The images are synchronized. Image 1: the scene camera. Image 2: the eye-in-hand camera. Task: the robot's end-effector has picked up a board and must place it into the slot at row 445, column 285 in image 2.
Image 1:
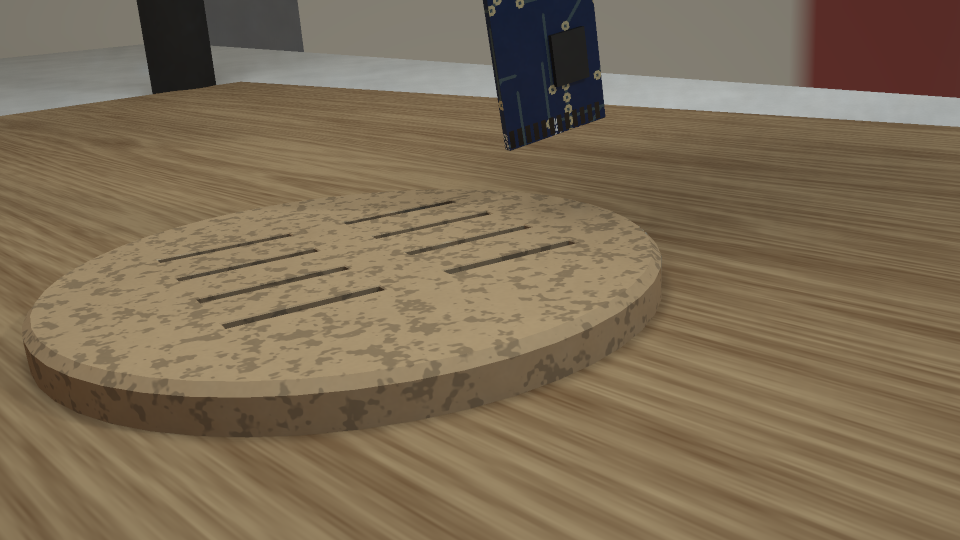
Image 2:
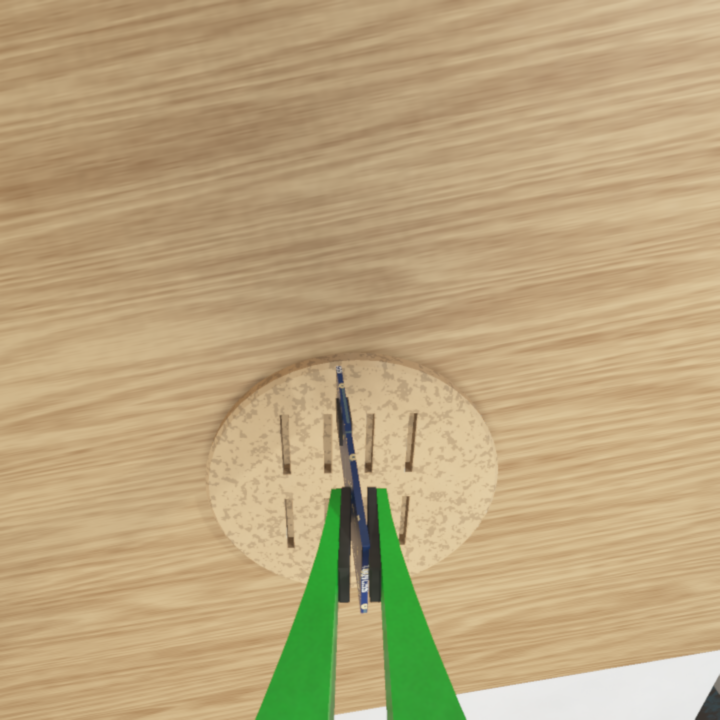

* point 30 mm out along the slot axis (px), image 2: (278, 506)
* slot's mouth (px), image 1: (401, 211)
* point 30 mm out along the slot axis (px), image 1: (387, 70)
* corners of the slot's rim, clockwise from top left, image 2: (279, 415), (287, 415), (290, 474), (283, 474)
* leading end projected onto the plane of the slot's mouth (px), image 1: (560, 202)
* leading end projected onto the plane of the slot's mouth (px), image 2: (338, 375)
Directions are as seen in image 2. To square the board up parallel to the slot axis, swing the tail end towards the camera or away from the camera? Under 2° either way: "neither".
towards
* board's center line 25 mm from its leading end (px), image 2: (347, 458)
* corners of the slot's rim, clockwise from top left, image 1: (342, 221), (451, 199), (457, 201), (347, 224)
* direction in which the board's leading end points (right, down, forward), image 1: [0.15, 0.90, 0.42]
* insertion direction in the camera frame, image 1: [0.07, 0.95, 0.30]
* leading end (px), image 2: (339, 398)
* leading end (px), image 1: (556, 133)
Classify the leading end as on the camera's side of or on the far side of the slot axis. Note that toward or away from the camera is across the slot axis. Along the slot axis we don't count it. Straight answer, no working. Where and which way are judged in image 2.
camera's side
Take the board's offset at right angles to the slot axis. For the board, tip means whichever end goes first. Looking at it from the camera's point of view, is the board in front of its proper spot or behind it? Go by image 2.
front
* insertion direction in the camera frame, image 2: [-0.06, -0.46, 0.89]
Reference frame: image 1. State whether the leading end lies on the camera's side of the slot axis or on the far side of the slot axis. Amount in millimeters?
2.3 mm to the camera's side
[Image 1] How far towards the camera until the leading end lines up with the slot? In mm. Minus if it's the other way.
-2.3
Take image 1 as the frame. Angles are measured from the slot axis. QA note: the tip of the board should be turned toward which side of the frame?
Left
